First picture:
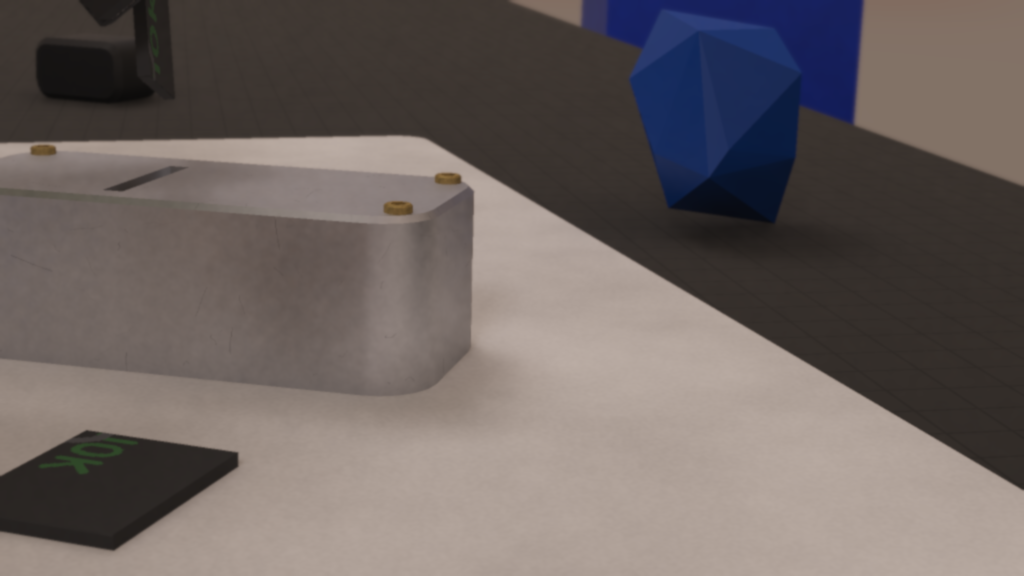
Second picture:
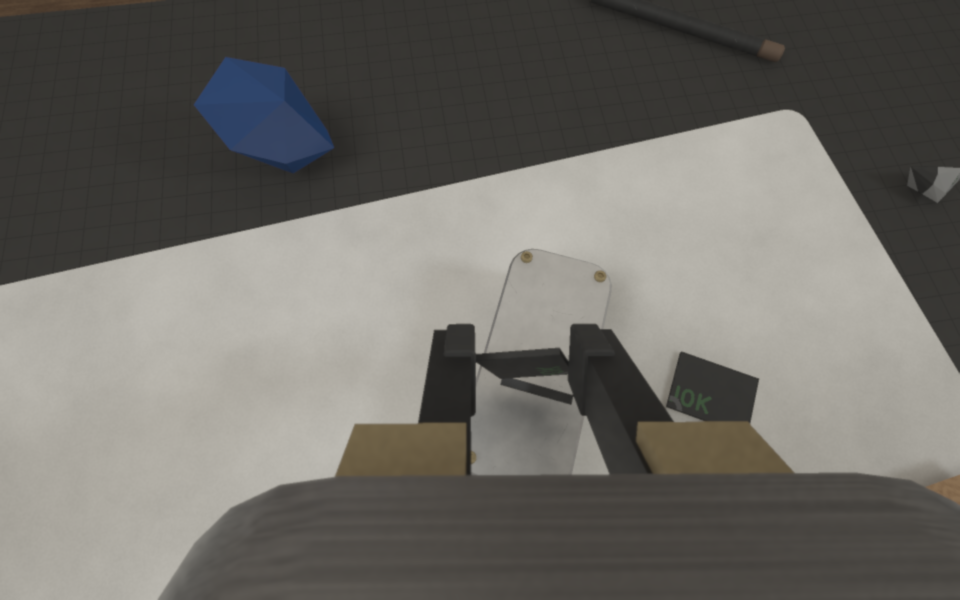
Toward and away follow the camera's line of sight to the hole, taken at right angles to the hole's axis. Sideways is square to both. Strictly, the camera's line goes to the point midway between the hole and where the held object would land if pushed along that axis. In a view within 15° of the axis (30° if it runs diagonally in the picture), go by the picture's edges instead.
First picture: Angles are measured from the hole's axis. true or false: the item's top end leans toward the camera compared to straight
false

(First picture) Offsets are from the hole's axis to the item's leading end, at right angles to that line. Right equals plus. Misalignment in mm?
2.0 mm

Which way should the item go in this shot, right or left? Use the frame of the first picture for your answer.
It should go left.

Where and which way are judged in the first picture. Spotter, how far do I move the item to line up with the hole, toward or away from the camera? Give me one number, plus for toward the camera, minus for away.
+1.3 mm

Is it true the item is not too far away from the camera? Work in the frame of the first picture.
No

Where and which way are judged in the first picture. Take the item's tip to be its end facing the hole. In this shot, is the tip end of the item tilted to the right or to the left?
It's tilted to the right.
